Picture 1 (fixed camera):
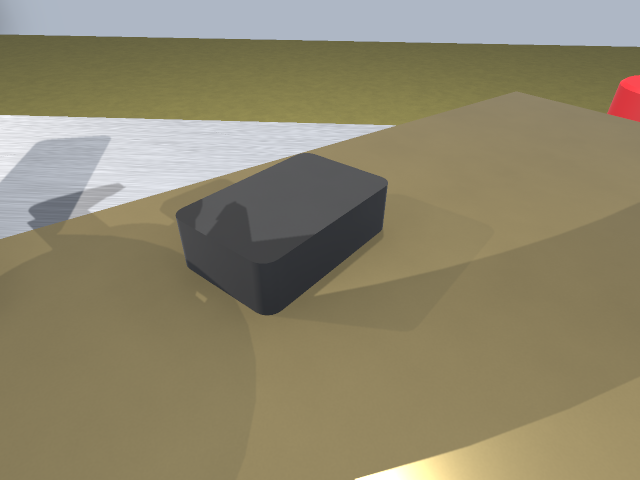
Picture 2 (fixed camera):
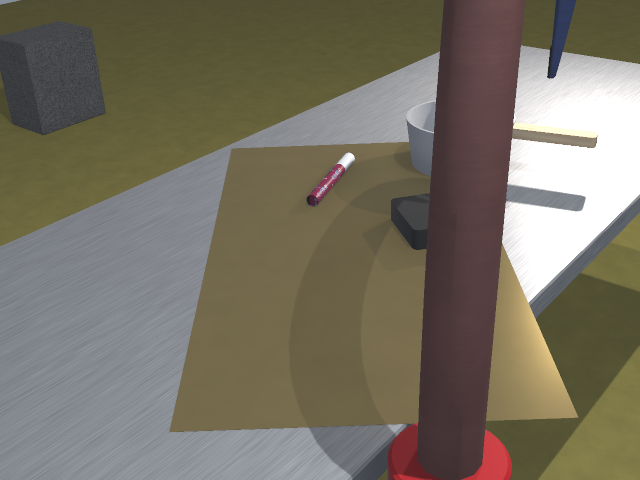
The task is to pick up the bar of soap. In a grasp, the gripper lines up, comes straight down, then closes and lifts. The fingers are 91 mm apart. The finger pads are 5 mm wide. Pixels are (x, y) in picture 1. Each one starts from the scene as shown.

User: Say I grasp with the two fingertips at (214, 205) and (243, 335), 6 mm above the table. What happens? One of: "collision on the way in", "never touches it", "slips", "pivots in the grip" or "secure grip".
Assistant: slips

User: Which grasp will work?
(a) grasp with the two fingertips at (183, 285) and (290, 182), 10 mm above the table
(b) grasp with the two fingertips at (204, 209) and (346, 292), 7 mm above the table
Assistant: (b)

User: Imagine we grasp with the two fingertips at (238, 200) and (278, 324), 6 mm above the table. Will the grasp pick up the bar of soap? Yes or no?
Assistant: Yes

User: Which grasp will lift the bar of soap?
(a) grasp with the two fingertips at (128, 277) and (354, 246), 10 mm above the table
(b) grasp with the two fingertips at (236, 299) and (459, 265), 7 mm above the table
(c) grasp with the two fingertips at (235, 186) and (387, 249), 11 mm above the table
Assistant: (c)

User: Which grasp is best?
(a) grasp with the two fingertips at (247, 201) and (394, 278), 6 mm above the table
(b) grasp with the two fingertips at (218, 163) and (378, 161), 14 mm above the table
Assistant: (a)

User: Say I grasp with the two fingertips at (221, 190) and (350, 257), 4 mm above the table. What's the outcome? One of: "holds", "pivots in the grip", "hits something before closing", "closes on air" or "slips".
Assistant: holds

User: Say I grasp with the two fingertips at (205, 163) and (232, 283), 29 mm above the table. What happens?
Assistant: The fingers miss it, and close on air.

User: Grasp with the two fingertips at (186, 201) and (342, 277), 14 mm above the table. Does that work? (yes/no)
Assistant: yes
